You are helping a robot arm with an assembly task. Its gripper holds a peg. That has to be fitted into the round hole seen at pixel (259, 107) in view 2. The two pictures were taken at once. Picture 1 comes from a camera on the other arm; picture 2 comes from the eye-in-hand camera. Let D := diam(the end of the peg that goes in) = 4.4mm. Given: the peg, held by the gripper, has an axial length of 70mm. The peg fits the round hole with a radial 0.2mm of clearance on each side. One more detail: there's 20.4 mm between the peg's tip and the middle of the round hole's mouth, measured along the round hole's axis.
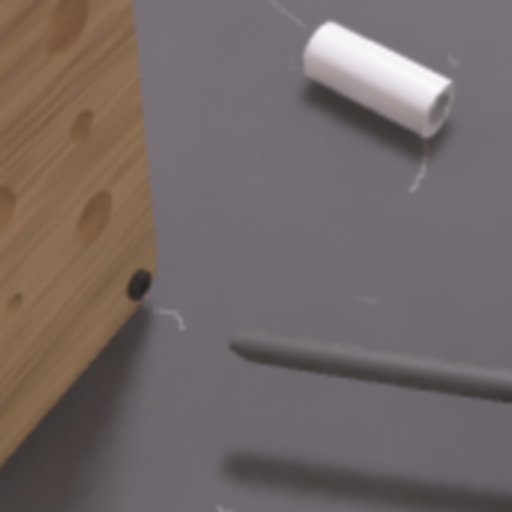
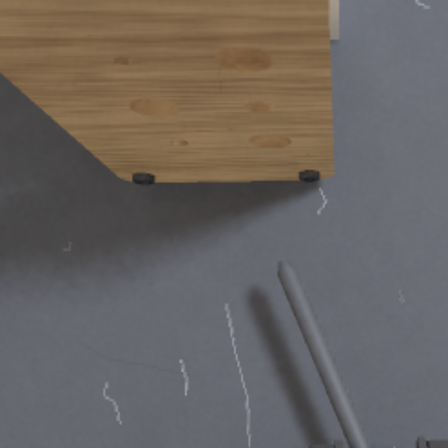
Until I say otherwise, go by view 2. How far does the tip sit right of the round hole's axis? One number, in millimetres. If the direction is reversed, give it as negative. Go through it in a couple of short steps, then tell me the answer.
Tip at x=282, y=261, round hole at x=259, y=107
Gap along the axis ≈ 20.4 mm
Pushed straight in, it lands at x=278, y=162
Its miss has a component of 16.4 px right
Scale that way ≈ 5.42 px/mm
Offset = 16.4 / 5.42 = 3.0 mm
Final answer: 3.0
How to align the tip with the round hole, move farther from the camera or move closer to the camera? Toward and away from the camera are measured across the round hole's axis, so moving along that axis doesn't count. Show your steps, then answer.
View 2: tip at x=282, y=261, round hole at x=259, y=107
View 1: tip at x=230, y=342, round hole at x=81, y=127
Let g be the gap along the axis, d the offset away from view 2's camera, and s the offset to the right in view 2
s ≈ 3.0 mm
In view 2 it looks 29.5 mm out along the axis: 0.94 g + 0.35 d = 29.5
In view 1 it looks 17.0 mm across the axis (down is positive): 0.65 d - 0.76 s = 17.0
Solving: g = 20.3 mm, d = 29.7 mm
Final answer: Closer
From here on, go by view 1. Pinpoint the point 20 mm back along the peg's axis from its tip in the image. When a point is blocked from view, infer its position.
x=381, y=366
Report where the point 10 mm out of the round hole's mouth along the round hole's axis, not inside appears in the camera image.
x=148, y=159
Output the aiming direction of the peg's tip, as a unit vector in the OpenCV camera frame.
[-0.98, -0.14, 0.17]
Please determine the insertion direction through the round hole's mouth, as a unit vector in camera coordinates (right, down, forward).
[-0.84, -0.36, 0.41]
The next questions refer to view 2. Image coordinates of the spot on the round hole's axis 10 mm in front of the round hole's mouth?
x=261, y=168
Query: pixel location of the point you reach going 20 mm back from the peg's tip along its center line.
x=319, y=348
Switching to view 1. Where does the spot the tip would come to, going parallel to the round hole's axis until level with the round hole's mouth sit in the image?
x=105, y=277
